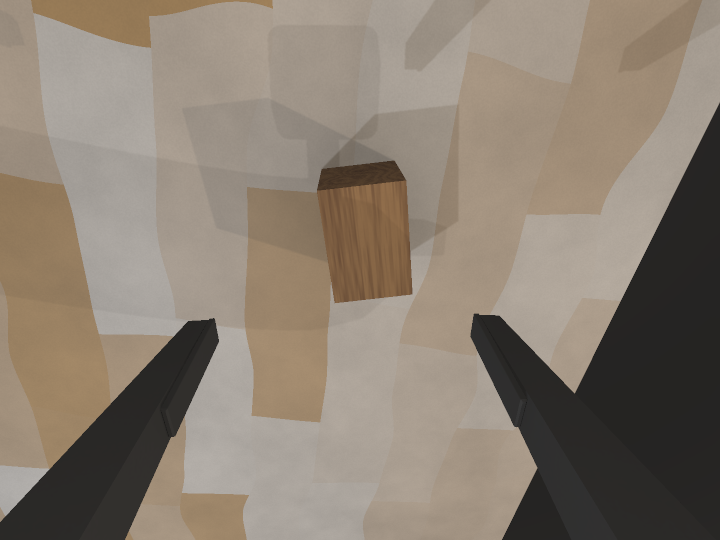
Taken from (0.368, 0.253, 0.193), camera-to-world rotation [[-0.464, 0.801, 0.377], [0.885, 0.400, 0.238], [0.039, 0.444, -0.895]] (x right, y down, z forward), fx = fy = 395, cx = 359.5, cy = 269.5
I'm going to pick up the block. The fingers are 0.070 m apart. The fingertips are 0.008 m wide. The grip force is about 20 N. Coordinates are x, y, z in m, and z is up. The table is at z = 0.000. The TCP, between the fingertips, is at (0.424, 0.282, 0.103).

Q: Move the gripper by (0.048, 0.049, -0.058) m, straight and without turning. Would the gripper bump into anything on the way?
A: No

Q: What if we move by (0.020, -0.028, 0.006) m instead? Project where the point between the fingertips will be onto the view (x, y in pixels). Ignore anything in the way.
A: (218, 359)

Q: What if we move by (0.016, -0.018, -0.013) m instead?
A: (270, 321)

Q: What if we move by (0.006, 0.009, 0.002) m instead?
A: (364, 358)

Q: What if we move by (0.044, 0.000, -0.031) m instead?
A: (294, 365)

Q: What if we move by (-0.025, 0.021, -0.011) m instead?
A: (449, 267)

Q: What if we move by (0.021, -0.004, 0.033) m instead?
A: (289, 478)

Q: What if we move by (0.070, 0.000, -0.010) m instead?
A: (259, 453)
